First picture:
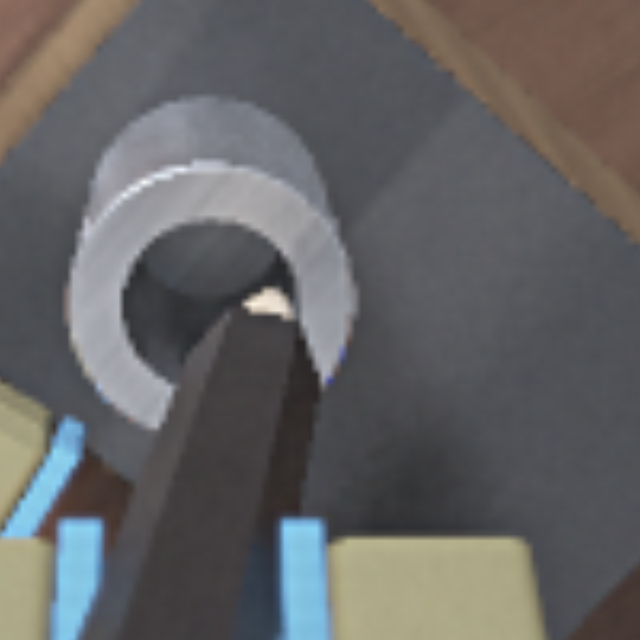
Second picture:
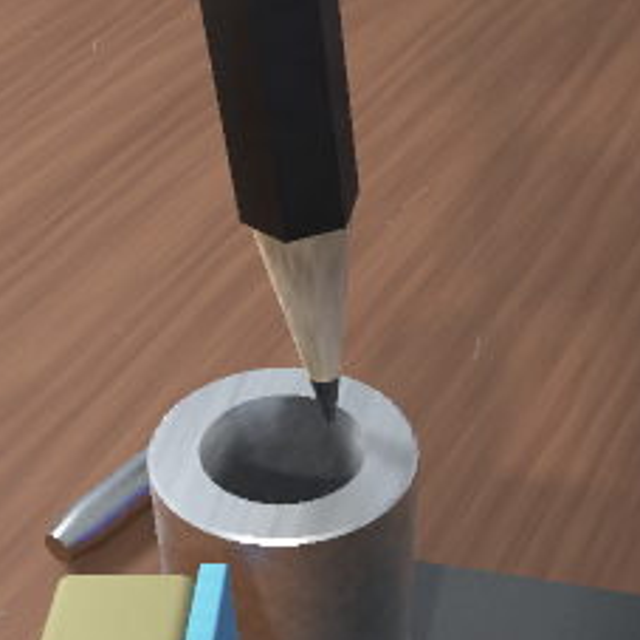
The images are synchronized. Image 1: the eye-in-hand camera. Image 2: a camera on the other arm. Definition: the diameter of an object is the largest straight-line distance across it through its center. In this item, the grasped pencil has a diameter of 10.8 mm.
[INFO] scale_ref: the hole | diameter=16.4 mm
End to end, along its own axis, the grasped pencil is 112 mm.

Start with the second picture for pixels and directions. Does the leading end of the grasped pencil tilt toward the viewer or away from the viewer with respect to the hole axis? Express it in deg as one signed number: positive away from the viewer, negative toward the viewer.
3

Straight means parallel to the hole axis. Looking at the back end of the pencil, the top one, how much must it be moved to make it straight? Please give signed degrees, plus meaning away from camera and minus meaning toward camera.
+3°

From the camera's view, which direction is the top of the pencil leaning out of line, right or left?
Left

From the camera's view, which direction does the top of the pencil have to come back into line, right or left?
Right

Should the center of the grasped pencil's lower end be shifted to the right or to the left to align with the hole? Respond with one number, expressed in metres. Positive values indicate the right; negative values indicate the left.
-0.005

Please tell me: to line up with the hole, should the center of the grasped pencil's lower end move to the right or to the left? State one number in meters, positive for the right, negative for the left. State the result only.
-0.005

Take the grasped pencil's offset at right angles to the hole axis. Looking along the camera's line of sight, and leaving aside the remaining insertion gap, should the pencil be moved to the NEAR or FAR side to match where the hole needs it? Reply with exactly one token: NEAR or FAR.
NEAR

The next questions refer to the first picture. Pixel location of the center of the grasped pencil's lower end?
(276, 292)

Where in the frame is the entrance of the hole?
(211, 307)

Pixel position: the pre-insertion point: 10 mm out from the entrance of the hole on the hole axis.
(212, 335)

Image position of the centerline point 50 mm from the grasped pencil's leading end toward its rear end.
(226, 469)

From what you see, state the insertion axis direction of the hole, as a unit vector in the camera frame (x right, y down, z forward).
[0.00, -0.30, 0.95]

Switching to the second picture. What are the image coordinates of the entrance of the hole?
(283, 447)

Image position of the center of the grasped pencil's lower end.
(330, 418)

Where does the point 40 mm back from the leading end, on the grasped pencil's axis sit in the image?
(277, 46)

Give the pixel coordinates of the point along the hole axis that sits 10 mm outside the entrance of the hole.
(279, 365)

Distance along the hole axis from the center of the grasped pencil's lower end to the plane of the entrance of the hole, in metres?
0.000 m

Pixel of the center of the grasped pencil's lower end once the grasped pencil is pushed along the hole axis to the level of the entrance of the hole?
(330, 420)

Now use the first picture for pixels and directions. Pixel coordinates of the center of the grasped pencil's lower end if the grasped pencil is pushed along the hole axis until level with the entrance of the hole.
(276, 291)
